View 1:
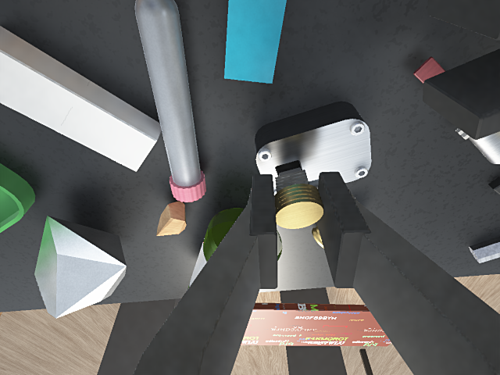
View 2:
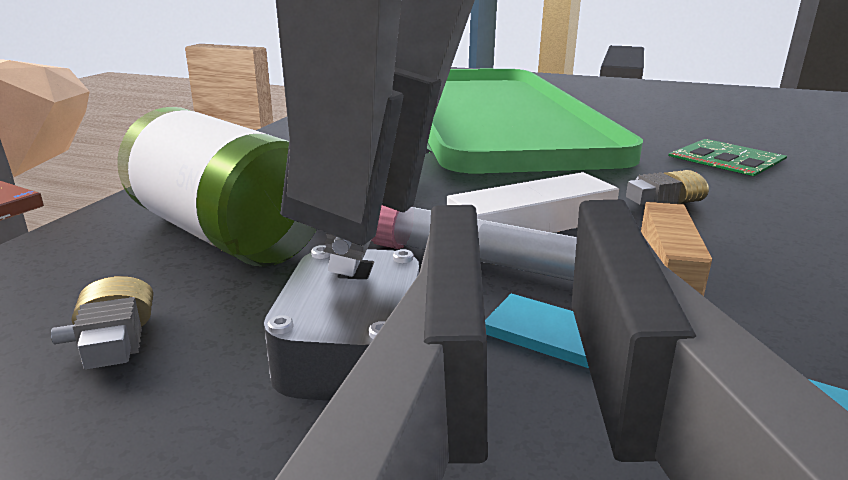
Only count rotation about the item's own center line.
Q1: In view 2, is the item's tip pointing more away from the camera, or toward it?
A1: Away

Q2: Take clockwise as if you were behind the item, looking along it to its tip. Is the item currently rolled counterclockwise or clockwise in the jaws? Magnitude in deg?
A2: 14.8° counterclockwise

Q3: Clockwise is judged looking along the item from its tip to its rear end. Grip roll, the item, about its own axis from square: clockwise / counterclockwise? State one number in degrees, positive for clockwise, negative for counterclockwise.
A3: +14.8

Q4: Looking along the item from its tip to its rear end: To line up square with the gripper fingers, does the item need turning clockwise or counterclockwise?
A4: Counterclockwise

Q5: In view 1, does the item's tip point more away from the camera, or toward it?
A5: Away
